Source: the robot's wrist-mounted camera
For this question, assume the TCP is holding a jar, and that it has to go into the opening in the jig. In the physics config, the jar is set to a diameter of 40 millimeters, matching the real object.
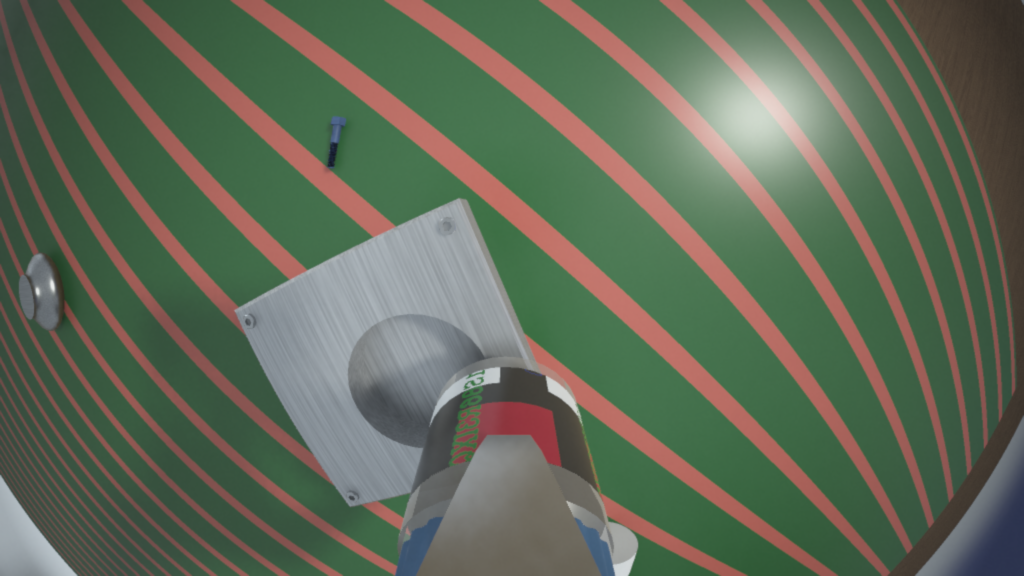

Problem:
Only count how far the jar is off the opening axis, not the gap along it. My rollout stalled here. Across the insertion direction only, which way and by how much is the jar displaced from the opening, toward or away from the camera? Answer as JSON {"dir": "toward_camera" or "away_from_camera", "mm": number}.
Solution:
{"dir": "away_from_camera", "mm": 2}
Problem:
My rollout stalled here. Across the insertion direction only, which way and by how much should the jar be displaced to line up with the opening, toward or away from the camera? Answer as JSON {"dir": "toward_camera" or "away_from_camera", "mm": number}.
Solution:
{"dir": "toward_camera", "mm": 2}
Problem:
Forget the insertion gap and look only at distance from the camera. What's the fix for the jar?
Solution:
Move it toward the camera.
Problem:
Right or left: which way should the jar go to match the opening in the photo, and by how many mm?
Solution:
Left, 27 mm
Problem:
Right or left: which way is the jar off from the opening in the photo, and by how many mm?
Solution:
Right, 27 mm
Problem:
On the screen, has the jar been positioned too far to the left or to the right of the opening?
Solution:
It has been positioned too far to the right.
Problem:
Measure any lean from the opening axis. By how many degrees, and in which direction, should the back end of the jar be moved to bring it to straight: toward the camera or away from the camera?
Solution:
5°, toward the camera
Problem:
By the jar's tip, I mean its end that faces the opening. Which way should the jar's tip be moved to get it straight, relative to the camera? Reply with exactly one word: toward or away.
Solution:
away
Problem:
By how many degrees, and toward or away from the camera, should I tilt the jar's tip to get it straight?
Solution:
5 degrees, away from the camera.
